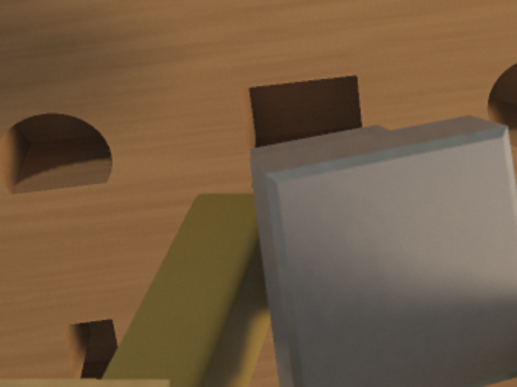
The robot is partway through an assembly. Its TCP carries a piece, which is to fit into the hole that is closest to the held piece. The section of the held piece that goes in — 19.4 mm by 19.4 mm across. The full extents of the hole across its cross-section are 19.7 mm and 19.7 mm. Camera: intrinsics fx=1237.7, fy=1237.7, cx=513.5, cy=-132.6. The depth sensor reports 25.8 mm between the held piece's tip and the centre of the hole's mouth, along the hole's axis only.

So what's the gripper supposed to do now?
Swing the piece's tail end 9.1° to the left and 26.9° further from the camera, pivoting on its tip. Shift the piece 2.9 mm to the left and 4.2 mm further from the camera. Then guide it straight in.
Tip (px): x=323, y=201
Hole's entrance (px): x=304, y=132
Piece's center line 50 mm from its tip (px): x=398, y=266
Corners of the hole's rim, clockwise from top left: x=238, y=88, x=357, y=75, x=366, y=173, x=252, y=187
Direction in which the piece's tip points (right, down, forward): [-0.31, 0.11, 0.94]
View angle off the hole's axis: 32.5°
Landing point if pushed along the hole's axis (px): x=321, y=109
